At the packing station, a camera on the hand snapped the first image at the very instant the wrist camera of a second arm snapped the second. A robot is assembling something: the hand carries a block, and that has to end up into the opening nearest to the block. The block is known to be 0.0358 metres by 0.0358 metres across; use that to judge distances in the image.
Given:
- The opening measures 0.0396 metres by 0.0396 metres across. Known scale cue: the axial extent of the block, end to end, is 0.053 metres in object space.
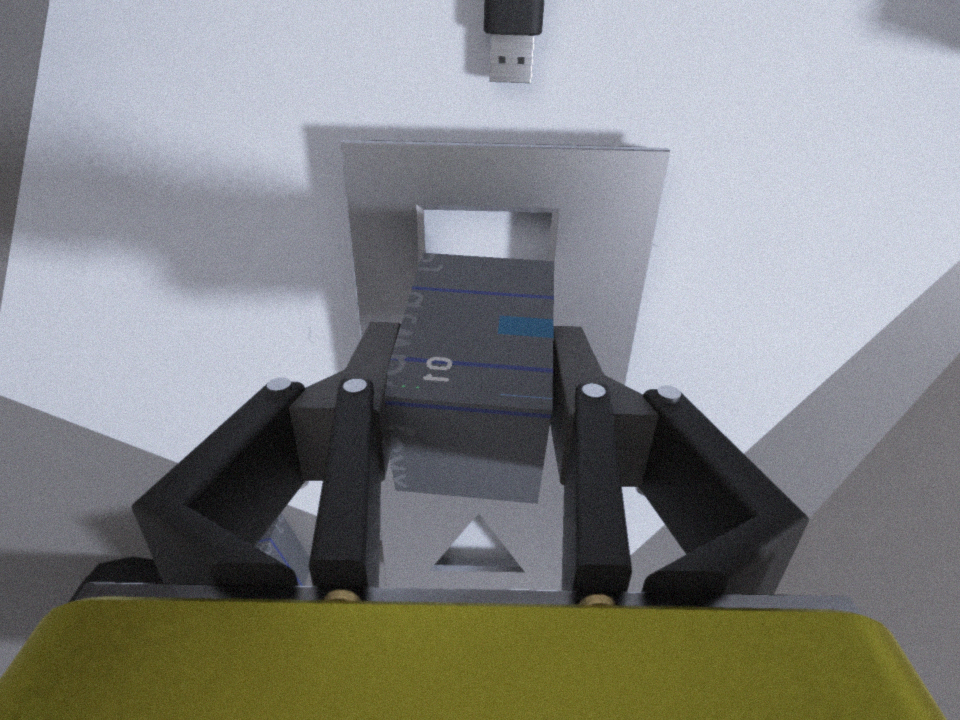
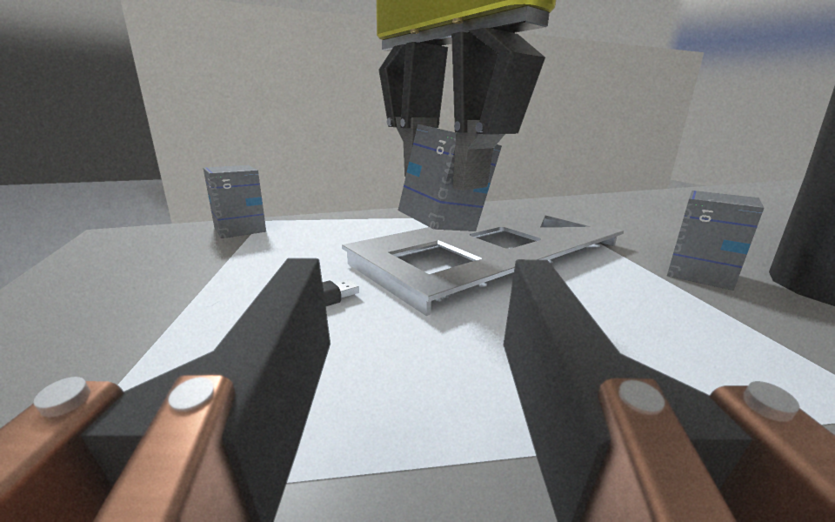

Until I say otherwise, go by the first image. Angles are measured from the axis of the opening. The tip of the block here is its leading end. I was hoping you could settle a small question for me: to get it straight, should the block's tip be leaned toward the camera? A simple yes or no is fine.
No

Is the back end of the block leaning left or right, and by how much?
Left, 6°

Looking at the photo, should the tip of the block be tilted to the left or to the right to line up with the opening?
To the left.

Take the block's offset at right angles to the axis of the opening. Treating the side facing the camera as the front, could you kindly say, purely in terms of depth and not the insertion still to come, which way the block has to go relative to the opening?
Toward the front
